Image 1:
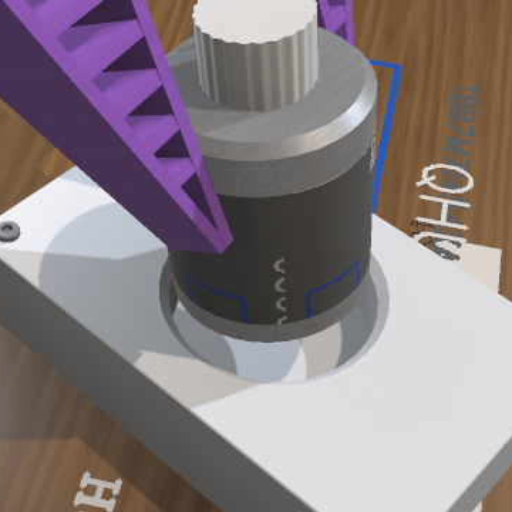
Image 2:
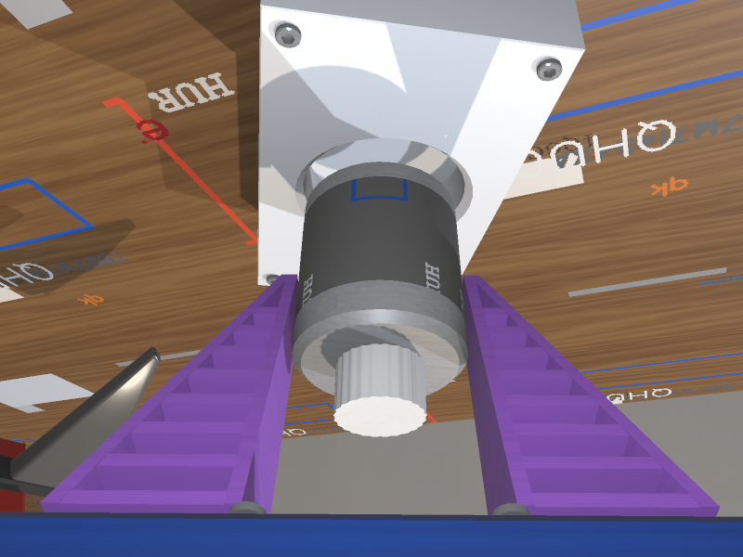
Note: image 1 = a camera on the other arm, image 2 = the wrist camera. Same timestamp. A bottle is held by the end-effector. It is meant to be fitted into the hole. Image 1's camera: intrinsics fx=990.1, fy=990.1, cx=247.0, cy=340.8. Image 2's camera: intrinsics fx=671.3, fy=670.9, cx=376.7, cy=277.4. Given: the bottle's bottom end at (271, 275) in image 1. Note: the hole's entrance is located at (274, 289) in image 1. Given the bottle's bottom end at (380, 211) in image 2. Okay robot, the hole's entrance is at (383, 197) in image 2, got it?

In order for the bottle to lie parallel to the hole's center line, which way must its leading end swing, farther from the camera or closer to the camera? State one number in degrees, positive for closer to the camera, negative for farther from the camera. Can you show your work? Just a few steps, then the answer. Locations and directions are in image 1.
Leading end at (271, 275)
50 mm back along its center line: (257, 54)
If it were straight, that would be at (293, 68)
The difference has a component of 12.8 px farther from the camera
At about 3.98 px/mm, that's 12.8 / 3.98 = 3.2 mm
Its back end leans asin(3.2 / 50) = 4° that way, so its leading end points closer to the camera
Answer: -4

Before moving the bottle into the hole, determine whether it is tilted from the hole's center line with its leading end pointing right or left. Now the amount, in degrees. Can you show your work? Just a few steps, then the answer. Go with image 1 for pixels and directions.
Leading end at (271, 275)
50 mm back along its center line: (257, 54)
If it were straight, that would be at (293, 68)
The difference has a component of 37.6 px left
At about 6.33 px/mm, that's 37.6 / 6.33 = 5.9 mm
Its back end leans asin(5.9 / 50) = 7° that way, so its leading end points right
Answer: 7 deg right

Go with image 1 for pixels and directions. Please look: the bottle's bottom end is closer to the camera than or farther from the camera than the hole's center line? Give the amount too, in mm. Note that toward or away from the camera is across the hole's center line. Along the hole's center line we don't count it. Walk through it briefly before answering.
Image 1: leading end at (271, 275), hole at (274, 289)
Image 2: leading end at (380, 211), hole at (383, 197)
Let g be the gap along the axis, d the offset away from image 1's camera, and s the offset to the right in image 1
s ≈ -0.9 mm
In image 1 it looks 2.6 mm out along the axis: 0.64 g + 0.77 d = 2.6
In image 2 it looks 3.6 mm out along the axis: 0.81 g - 0.27 d + 0.53 s = 3.6
Solving: g = 4.8 mm, d = -0.6 mm
Answer: 0.6 mm closer
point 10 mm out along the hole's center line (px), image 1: (278, 256)
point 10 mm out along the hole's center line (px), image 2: (383, 229)
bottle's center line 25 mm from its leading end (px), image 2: (380, 289)
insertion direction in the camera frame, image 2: [0.01, -0.87, 0.49]
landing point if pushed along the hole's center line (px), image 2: (380, 196)
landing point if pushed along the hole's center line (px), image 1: (269, 291)
